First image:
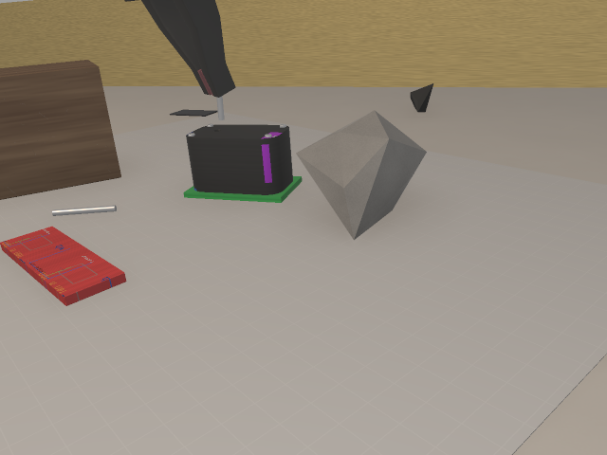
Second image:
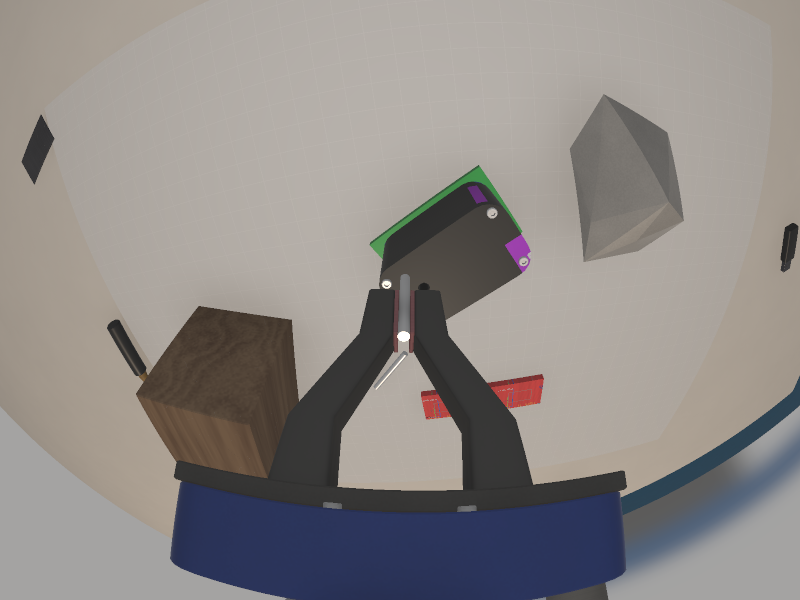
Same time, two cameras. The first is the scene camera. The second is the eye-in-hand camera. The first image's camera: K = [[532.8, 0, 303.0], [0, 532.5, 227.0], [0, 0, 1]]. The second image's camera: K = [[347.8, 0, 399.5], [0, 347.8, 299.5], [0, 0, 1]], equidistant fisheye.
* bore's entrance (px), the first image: (217, 130)
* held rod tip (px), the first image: (221, 119)
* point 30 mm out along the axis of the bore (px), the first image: (211, 85)
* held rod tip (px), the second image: (405, 278)
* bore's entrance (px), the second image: (423, 287)
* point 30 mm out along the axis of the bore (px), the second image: (426, 330)
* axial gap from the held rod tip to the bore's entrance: 4.8 mm
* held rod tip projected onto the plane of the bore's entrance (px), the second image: (405, 272)
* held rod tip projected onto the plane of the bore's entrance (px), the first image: (222, 126)

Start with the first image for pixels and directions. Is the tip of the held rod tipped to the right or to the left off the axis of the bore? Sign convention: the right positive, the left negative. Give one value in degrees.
-2

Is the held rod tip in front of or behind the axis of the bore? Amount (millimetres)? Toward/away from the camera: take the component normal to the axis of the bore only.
10.7 mm behind

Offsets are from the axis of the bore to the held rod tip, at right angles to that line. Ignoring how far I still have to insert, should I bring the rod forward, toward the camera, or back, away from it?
I should bring it forward.
